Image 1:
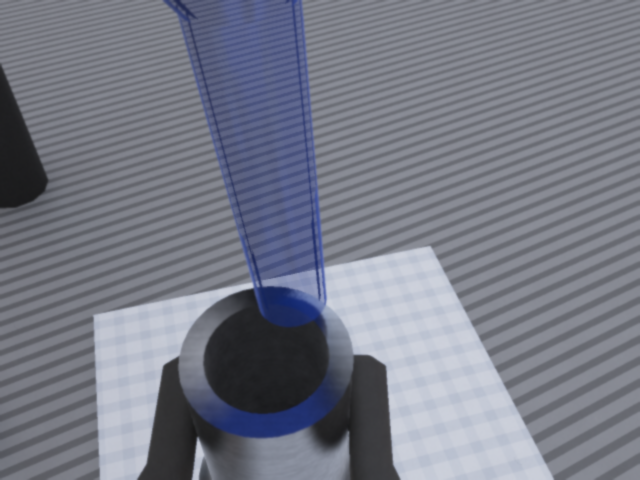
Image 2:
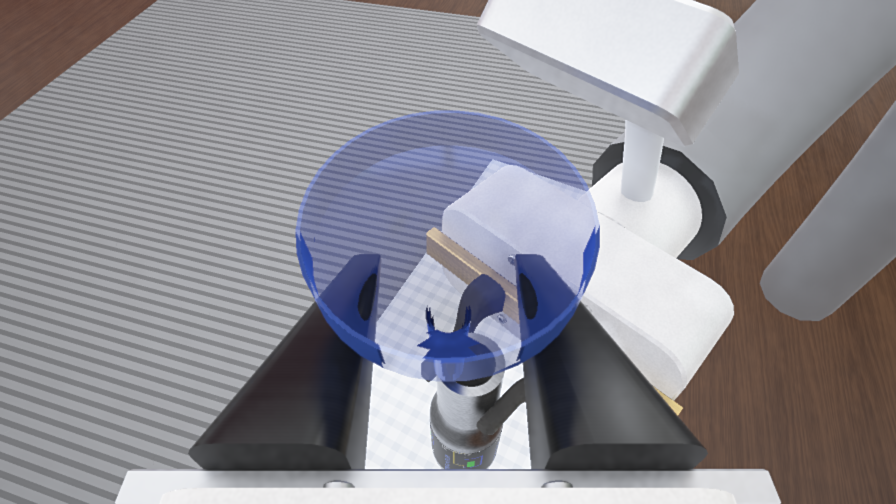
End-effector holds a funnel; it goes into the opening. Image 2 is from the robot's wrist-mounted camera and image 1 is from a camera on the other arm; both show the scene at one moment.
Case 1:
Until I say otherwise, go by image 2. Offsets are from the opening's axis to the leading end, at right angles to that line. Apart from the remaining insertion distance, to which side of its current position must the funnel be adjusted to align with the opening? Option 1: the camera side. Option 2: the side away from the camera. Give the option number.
2
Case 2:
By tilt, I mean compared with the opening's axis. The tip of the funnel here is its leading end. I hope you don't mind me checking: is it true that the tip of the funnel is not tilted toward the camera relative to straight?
Yes
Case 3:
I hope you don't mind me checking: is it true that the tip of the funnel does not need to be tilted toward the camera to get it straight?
No
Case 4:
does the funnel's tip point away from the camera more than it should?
yes
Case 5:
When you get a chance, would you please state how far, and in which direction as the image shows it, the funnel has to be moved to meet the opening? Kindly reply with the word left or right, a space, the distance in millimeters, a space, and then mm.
right 7.4 mm
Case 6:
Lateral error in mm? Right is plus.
-7.4 mm
